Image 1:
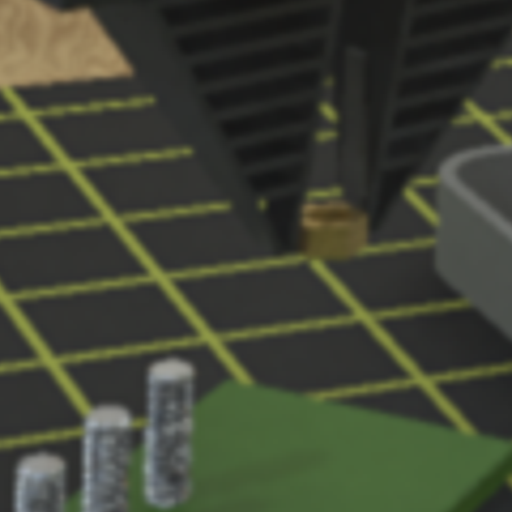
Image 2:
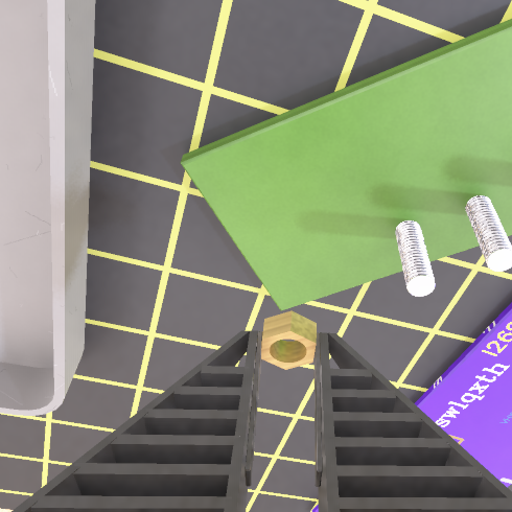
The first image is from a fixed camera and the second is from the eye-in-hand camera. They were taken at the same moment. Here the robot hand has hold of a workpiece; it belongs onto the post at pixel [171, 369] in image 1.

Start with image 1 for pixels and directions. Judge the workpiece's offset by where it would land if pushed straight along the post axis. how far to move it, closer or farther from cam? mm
closer, 16.8 mm
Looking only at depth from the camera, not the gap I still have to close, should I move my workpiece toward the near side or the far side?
Toward the near side.
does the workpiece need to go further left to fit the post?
yes
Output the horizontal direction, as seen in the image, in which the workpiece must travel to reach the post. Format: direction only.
left
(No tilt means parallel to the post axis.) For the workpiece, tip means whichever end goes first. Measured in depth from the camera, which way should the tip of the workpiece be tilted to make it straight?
Away from the camera
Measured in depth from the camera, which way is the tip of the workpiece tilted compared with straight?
Toward the camera
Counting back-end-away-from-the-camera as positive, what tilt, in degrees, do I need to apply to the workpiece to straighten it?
-3 degrees
